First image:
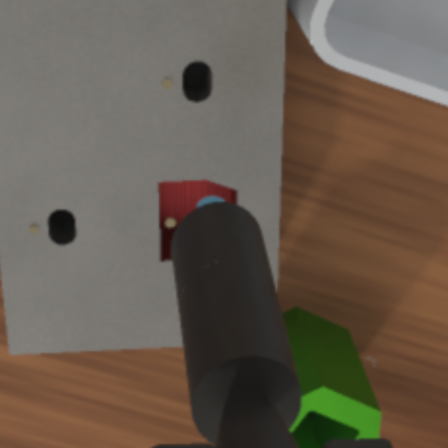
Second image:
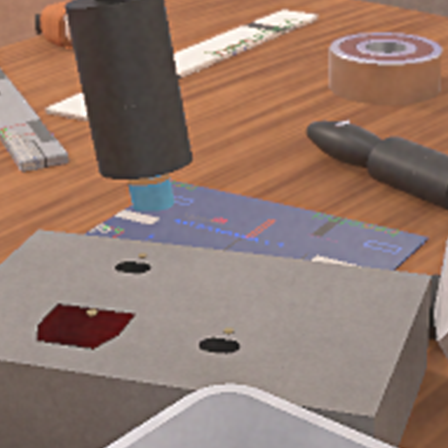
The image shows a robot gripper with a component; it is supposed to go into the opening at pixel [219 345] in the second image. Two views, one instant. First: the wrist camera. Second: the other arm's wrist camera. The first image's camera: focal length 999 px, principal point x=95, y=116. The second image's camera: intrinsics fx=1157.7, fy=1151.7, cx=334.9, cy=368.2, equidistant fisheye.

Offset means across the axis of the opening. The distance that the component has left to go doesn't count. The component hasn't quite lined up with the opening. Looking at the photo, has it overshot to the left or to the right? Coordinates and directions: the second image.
It has overshot to the left.
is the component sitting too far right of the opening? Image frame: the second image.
no
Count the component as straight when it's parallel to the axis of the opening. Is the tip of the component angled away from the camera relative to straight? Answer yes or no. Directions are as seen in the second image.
no
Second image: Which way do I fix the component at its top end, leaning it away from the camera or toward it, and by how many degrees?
Toward the camera, 3°
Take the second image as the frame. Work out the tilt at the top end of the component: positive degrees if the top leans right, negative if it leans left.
-7°
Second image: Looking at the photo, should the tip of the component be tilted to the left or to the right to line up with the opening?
To the left.
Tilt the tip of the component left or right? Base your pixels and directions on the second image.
Left
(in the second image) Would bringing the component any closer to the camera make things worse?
No
